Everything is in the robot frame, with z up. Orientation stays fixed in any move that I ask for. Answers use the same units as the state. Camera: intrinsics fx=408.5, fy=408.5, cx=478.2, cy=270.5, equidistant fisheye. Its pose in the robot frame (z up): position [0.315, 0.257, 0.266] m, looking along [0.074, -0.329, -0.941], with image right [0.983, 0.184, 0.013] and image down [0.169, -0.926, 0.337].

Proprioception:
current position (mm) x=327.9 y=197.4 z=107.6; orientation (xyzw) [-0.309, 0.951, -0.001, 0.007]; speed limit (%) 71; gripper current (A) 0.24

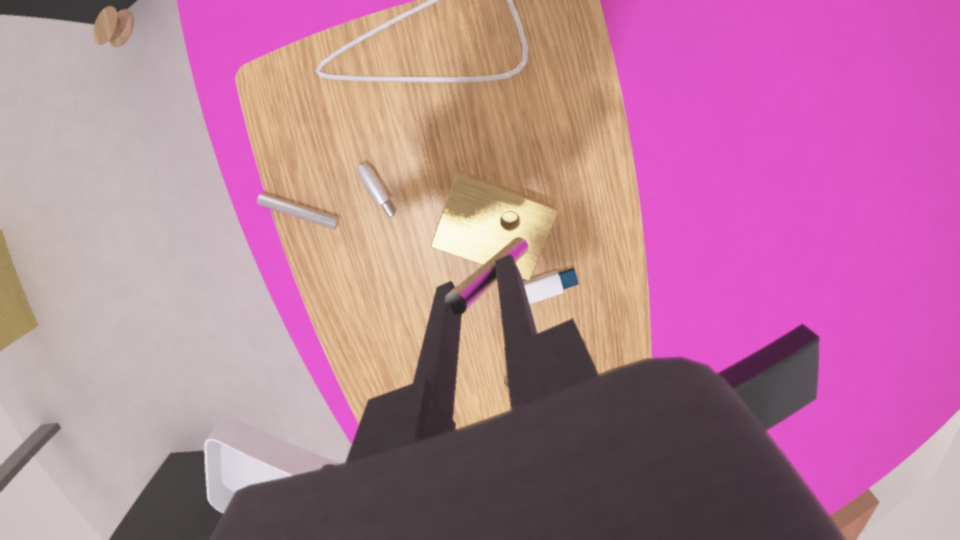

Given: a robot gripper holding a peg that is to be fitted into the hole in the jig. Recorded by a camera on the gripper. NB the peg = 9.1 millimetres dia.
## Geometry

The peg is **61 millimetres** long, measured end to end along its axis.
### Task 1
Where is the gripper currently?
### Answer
x=327.9 y=197.4 z=107.6

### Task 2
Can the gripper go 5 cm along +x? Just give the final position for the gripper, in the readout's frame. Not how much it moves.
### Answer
x=377.9 y=197.4 z=107.6

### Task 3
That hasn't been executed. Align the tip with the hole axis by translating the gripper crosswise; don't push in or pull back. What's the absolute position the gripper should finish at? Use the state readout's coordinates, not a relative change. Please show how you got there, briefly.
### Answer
Now at x=327.9 y=197.4 z=107.6
Move by x=0.8 y=-1.2 z=0.0
x: 327.9 + 0.8 = 328.7
y: 197.4 - 1.2 = 196.2
z: 107.6 + 0.0 = 107.6
Answer: x=328.7 y=196.2 z=107.6
